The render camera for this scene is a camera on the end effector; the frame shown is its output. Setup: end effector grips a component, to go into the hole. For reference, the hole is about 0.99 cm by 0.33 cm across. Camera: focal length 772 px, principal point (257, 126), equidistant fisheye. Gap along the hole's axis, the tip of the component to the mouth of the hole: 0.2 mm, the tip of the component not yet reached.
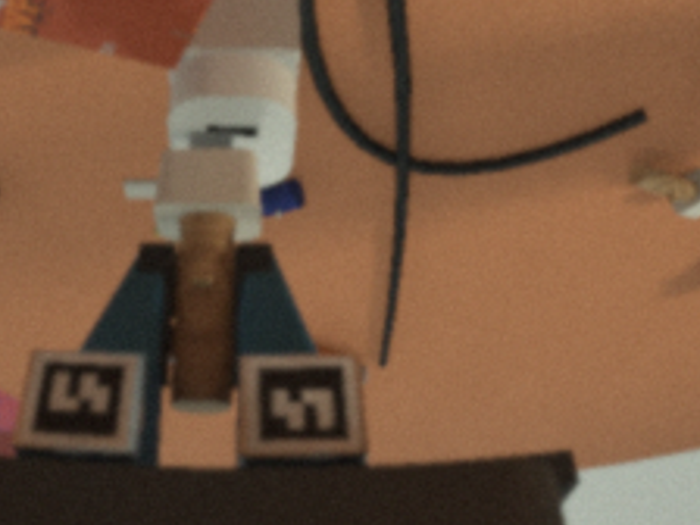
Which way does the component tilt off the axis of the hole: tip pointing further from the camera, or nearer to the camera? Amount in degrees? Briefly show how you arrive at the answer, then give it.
If it were straight, the component would be seen about 56° from end-on
It's seen about 53° from end-on
Its rear end leans 56 - 53 = 3° nearer to the camera, so its tip points further from the camera
Final answer: 3° further
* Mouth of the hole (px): (231, 131)
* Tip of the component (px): (211, 133)
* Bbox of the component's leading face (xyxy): [190, 130, 232, 136]
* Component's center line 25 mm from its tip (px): (206, 242)
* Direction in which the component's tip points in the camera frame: [0.00, -0.79, 0.61]
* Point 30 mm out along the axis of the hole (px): (228, 268)
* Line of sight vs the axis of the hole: 56°
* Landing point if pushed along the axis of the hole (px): (211, 132)
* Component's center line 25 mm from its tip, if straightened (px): (207, 246)
